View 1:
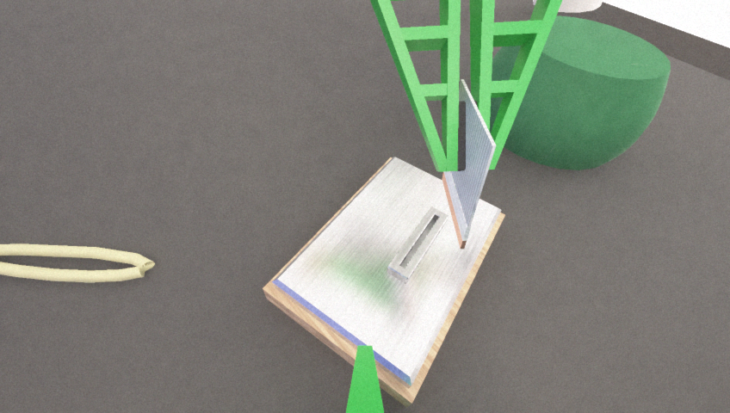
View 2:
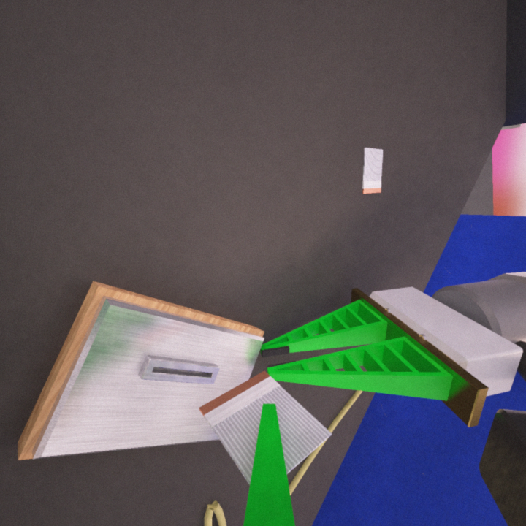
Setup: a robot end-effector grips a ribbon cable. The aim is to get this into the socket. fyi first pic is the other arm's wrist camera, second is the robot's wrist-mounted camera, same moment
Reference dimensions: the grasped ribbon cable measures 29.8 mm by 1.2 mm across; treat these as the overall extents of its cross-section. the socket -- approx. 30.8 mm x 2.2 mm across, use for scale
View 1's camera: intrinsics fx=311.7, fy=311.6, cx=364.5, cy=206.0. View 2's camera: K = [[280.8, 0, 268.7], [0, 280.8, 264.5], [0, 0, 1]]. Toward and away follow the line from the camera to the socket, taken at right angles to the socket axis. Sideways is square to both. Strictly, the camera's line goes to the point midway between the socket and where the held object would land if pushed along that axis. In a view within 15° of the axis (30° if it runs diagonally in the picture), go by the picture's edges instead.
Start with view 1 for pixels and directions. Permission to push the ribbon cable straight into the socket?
Not yet. Tilt the ribbon cable's back end 7.9 degrees to the right, pivoting on its leading end. Turn it 34.6 degrees clockwise, as seen from its back end. Shift the ribbon cable 6 mm to the left and 5 mm further from the camera. Then guide it straight in.
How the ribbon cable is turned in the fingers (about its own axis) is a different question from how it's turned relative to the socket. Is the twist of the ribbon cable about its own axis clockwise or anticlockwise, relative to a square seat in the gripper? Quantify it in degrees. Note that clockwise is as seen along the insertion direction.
0.2 degrees clockwise
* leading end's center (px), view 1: (452, 210)
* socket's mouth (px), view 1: (420, 238)
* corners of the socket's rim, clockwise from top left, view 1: (434, 213), (439, 216), (404, 267), (399, 264)
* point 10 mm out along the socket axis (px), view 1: (426, 224)
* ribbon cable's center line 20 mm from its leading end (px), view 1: (463, 161)
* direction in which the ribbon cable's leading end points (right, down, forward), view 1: [0.05, 0.68, 0.73]
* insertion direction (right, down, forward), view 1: [-0.07, 0.63, 0.77]
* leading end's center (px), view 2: (234, 388)
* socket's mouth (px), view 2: (185, 373)
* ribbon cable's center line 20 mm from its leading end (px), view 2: (265, 424)
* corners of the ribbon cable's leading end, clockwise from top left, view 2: (199, 407), (264, 370), (264, 372), (199, 409)
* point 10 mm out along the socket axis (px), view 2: (195, 383)
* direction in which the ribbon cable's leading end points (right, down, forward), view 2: [-0.62, -0.29, 0.73]
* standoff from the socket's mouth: 28 mm
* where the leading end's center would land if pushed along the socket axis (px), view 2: (199, 359)
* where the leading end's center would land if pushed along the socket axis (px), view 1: (431, 255)
